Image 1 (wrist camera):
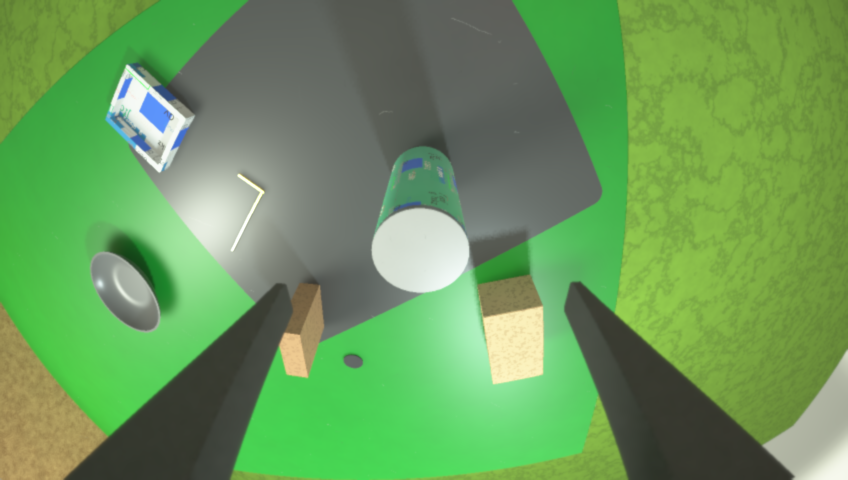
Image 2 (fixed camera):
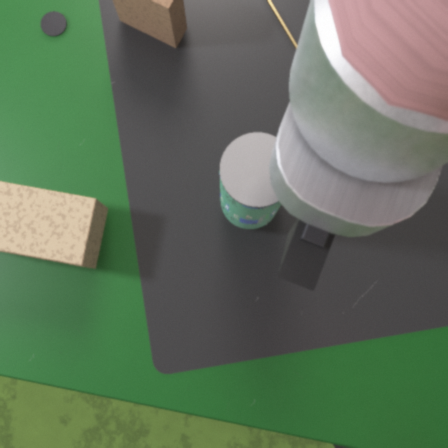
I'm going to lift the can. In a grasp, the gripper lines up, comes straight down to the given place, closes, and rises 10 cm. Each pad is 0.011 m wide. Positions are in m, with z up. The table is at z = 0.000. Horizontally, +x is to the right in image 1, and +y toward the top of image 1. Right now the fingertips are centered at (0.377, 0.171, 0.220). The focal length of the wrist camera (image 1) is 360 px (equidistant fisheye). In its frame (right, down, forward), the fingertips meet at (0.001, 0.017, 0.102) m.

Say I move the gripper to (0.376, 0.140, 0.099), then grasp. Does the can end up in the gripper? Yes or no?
Yes

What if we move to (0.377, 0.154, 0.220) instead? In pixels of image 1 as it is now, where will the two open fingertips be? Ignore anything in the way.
(300, 336) and (555, 334)

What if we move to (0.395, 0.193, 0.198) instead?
(351, 199) and (604, 200)
